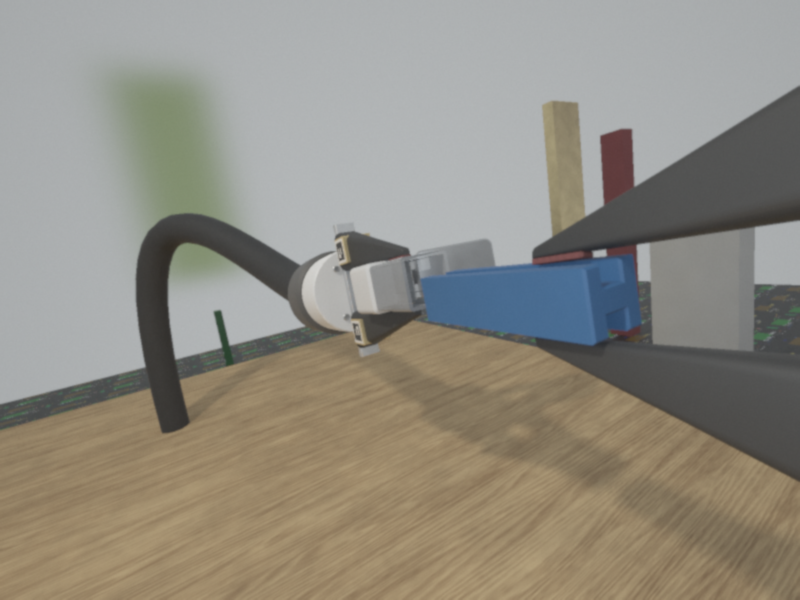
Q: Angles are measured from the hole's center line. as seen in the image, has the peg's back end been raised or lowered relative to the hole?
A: it's been lowered.
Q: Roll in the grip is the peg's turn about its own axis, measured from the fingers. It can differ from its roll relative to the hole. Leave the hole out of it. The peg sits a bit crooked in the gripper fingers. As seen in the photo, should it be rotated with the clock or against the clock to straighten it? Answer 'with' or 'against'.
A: with
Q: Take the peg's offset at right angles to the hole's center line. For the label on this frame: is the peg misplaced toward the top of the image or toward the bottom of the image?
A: Bottom
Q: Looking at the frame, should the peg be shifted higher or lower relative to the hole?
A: Higher
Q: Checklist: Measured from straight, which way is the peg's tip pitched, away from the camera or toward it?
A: The tip is pitched 2° away from the camera.
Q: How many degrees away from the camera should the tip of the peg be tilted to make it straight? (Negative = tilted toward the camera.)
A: -2°
